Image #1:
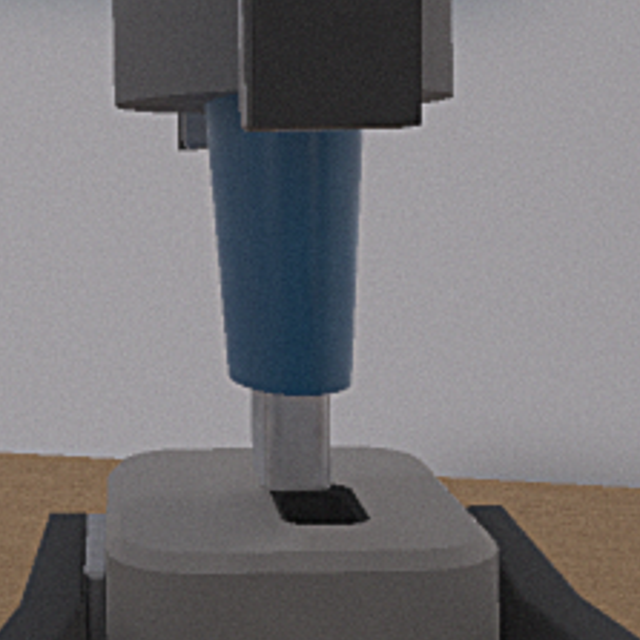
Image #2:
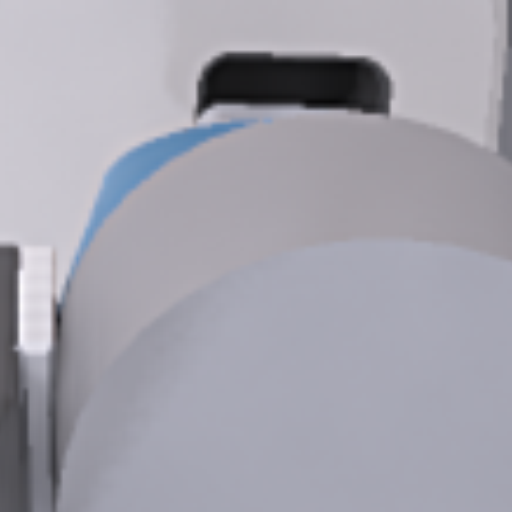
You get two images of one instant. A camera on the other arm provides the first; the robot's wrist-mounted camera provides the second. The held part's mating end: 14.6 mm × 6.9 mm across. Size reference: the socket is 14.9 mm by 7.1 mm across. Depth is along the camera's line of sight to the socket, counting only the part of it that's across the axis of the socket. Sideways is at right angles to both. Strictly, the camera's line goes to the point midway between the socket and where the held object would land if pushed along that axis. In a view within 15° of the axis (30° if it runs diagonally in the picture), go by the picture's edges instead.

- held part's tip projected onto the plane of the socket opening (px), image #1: x=290, y=500
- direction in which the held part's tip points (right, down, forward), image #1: [0.02, 1.00, -0.02]
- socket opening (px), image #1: x=317, y=503
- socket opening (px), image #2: x=293, y=104
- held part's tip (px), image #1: x=290, y=477
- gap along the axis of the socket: 2.4 mm
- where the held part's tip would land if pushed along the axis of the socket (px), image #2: x=277, y=133

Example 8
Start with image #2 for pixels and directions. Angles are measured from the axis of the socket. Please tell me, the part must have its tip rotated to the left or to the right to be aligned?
To the left.

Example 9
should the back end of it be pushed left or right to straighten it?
right
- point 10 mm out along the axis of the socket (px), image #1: x=316, y=407
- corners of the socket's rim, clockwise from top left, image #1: x=275, y=486, x=341, y=485, x=364, y=522, x=291, y=523

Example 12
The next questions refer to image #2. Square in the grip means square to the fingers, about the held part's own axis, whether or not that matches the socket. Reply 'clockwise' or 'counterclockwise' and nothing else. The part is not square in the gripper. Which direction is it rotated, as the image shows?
clockwise

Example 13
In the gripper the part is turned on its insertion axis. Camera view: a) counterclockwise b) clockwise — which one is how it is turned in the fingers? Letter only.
b
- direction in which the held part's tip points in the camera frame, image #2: [0.00, -0.19, 0.98]
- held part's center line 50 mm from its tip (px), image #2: x=357, y=439
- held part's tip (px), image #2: x=281, y=144
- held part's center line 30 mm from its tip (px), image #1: x=283, y=189

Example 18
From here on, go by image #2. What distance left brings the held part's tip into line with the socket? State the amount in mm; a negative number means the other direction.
-2.2

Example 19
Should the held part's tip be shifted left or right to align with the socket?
right

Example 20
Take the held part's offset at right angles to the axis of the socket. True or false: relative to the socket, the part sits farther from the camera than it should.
True

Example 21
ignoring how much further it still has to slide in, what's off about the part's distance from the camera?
it's too far
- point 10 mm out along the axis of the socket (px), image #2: x=312, y=148

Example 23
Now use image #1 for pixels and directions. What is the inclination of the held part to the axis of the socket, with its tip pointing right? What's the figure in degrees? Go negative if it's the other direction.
1

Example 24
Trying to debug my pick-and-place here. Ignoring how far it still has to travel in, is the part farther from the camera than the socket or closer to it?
Farther

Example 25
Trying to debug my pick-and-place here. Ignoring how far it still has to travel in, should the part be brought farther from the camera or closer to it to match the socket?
Closer
